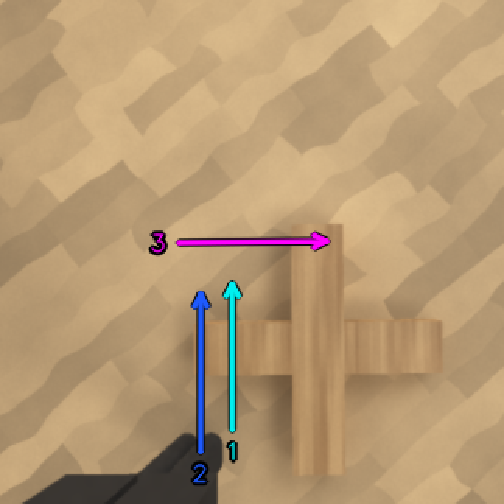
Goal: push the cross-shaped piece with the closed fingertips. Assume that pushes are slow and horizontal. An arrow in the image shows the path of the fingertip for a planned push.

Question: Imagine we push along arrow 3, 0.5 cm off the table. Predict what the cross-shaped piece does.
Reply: It slides, and turns clockwise by about 20° (seen from above).
